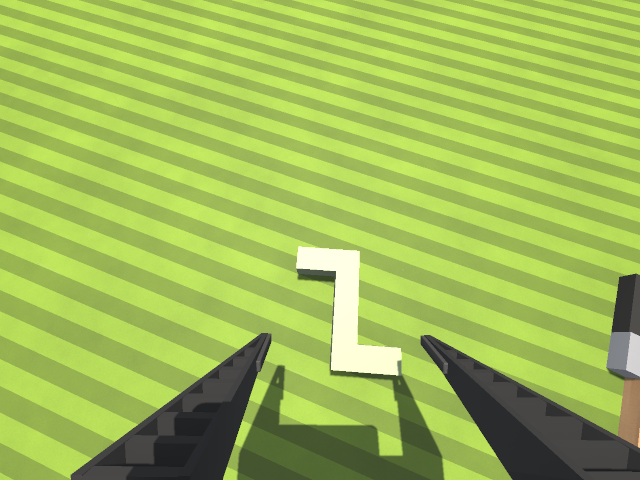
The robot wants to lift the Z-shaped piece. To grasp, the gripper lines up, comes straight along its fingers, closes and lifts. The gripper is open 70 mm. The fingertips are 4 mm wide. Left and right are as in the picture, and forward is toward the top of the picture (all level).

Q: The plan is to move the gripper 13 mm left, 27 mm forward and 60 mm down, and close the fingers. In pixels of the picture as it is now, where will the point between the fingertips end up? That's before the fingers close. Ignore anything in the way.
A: (318, 297)

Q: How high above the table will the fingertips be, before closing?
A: 8 mm

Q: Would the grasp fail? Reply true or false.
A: false

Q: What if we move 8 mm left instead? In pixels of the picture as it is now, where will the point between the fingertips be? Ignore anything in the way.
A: (328, 338)

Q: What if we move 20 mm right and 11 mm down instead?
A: (382, 338)

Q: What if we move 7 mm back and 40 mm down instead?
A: (339, 350)

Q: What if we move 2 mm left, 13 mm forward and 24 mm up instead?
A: (345, 304)
